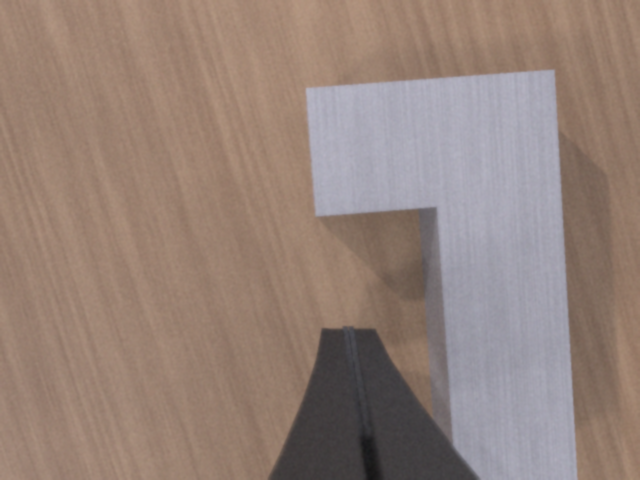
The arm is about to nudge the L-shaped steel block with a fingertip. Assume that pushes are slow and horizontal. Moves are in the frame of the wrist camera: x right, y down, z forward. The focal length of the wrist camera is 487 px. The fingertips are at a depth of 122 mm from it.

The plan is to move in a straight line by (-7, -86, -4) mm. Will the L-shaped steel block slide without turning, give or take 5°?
No.

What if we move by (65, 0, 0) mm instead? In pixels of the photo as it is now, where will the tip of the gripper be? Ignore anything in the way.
(606, 350)
